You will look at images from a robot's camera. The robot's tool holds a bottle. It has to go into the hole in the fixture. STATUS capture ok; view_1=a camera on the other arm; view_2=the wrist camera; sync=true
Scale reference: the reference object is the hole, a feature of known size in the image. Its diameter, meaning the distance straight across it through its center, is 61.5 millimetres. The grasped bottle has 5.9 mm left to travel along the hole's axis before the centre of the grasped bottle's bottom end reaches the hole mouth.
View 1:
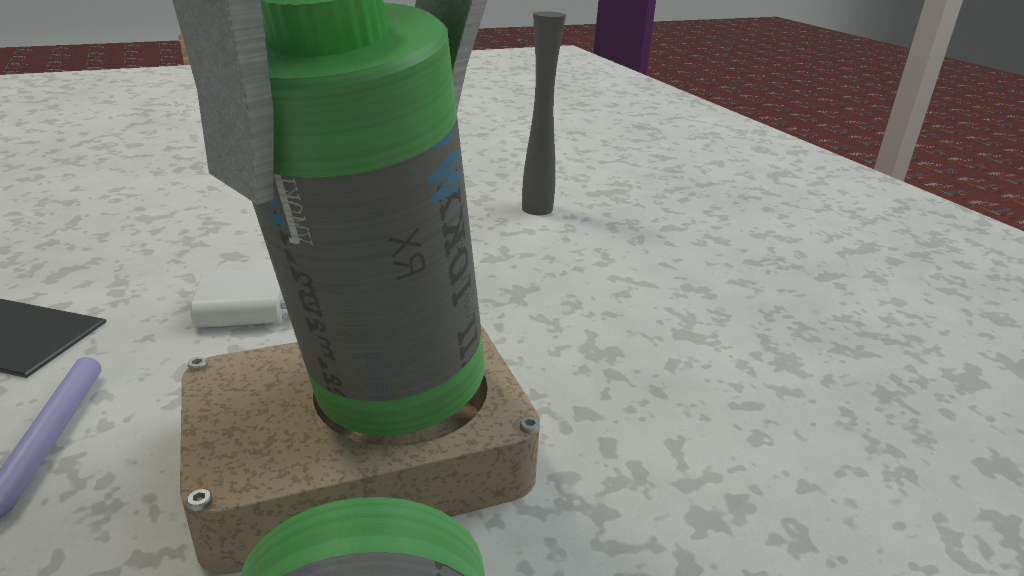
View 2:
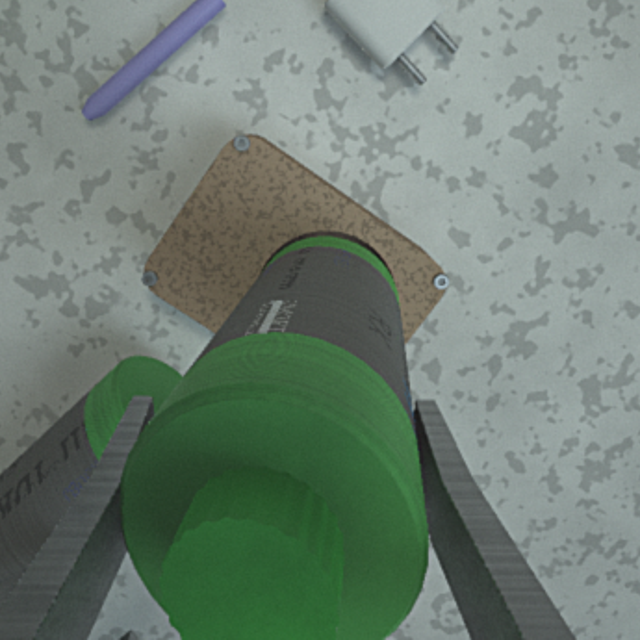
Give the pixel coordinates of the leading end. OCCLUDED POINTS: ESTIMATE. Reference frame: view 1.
(401,373)
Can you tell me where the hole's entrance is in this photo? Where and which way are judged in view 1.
(401,387)
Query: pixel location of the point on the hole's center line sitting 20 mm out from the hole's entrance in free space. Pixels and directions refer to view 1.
(399,340)
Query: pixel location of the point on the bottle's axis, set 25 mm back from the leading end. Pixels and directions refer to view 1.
(389,319)
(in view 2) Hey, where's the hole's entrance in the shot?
(325,300)
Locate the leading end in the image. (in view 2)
(326,305)
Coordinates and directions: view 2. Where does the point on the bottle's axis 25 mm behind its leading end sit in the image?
(320,329)
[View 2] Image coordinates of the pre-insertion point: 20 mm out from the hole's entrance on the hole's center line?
(329,318)
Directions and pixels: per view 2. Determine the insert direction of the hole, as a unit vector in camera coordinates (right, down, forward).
[-0.01, -0.15, 0.99]
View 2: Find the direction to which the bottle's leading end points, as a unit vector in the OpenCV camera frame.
[0.16, -0.15, 0.98]
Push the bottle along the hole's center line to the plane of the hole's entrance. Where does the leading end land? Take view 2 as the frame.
(325,300)
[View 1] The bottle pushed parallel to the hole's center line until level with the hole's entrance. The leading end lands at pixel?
(401,387)
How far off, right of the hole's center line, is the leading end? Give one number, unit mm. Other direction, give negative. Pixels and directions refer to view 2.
0.1
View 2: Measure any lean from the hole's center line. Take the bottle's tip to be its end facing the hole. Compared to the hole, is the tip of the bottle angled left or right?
Right.
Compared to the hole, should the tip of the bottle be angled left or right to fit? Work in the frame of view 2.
Left.
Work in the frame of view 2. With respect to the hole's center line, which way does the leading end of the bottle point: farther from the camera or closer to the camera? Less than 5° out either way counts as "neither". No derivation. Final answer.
neither
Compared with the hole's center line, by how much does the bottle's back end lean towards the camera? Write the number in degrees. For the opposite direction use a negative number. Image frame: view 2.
2
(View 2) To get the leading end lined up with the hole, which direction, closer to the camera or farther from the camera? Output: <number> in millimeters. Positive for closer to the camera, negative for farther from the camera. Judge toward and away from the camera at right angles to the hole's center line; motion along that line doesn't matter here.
0.0
